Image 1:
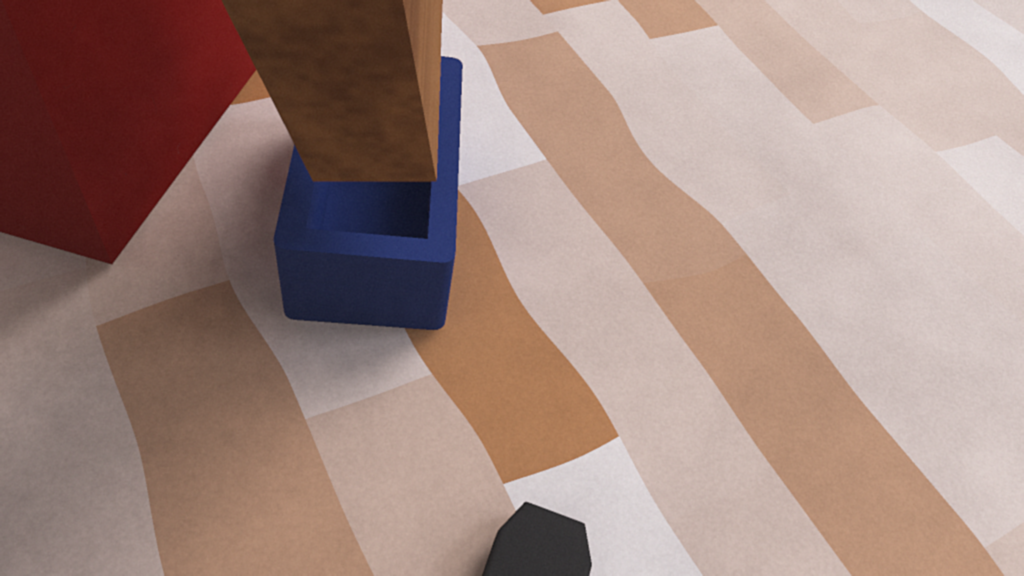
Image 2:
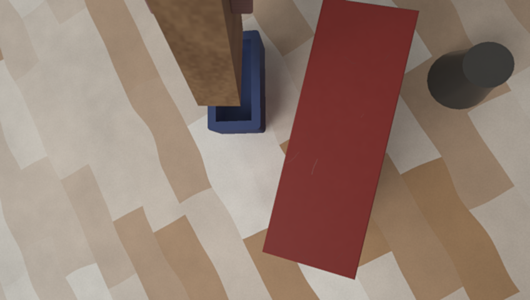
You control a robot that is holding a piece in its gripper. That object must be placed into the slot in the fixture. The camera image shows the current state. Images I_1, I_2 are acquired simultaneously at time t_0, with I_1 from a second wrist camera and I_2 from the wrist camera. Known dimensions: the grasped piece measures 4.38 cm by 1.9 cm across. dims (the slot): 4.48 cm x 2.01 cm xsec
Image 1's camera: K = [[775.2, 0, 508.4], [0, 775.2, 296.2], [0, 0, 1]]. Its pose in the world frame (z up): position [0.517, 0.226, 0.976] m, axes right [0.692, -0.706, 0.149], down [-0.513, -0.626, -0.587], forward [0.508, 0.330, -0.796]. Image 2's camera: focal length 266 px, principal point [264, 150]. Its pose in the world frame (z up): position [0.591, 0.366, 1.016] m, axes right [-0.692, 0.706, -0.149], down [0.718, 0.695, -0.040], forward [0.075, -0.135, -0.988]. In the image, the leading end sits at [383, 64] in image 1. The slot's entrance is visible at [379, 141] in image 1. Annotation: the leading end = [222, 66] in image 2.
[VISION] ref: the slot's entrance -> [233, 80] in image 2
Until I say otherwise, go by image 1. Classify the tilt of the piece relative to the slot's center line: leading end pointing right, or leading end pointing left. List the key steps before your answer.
Leading end at [383, 64]
10 mm back along its center line: [373, 24]
If it were straight, that would be at [384, 10]
The difference has a component of 11.0 px left
At about 6.66 px/mm, that's 11.0 / 6.66 = 1.7 mm
Its top leans asin(1.7 / 10) = 10° that way, so its leading end points right
=> Right
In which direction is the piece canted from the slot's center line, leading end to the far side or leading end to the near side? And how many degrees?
17° to the far side
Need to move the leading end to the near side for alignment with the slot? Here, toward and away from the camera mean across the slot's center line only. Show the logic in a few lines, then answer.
Image 1: leading end at [383, 64], slot at [379, 141]
Image 2: leading end at [222, 66], slot at [233, 80]
Let g be the gap along the axis, d the offset away from image 1's camera, and s the offset to the right in image 1
s ≈ 0.4 mm
In image 1 it looks 12.4 mm out along the axis: 0.73 g + 0.68 d = 12.4
In image 2 it looks 8.3 mm out along the axis: 0.39 g - 0.74 d + 0.55 s = 8.3
Solving: g = 18.2 mm, d = -1.3 mm
=> No
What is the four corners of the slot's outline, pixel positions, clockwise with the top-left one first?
[338, 58], [439, 70], [427, 239], [305, 228]
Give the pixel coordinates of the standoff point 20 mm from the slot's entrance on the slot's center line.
[381, 49]
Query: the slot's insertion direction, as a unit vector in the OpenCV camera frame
[-0.15, 0.59, 0.80]
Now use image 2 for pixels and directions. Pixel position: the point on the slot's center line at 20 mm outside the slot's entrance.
[221, 67]
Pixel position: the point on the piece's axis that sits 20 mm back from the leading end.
[214, 35]
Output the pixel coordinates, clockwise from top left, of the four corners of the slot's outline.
[215, 41], [250, 38], [251, 120], [215, 121]
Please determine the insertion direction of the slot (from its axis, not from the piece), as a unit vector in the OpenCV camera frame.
[0.15, 0.04, 0.99]
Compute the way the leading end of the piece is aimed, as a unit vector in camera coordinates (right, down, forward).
[0.00, 0.33, 0.94]
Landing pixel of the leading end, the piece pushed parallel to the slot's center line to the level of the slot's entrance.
[232, 78]
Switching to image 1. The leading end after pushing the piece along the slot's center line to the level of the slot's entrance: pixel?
[381, 146]
